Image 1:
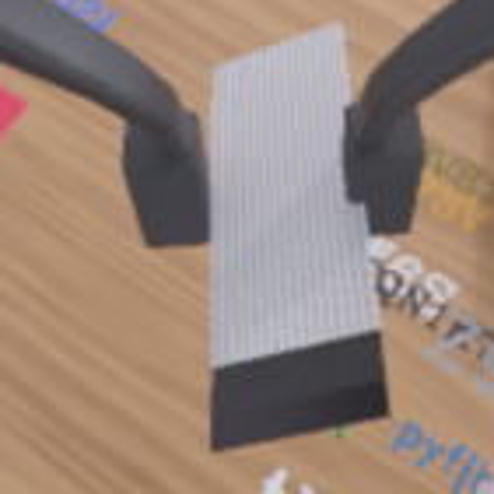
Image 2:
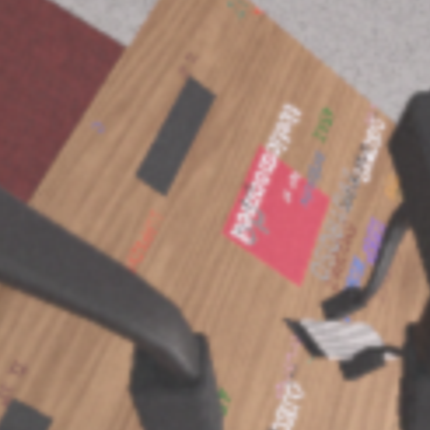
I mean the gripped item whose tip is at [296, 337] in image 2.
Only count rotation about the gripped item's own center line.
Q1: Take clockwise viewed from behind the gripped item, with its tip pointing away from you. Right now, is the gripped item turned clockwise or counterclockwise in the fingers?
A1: Clockwise
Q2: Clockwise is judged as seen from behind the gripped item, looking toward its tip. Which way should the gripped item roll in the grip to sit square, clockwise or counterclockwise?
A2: Counterclockwise
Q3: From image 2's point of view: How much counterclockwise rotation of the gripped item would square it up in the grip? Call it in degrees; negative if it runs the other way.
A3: -23.5
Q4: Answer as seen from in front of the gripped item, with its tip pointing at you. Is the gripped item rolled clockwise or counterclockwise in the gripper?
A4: Counterclockwise
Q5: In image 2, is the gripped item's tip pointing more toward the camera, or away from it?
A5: Toward
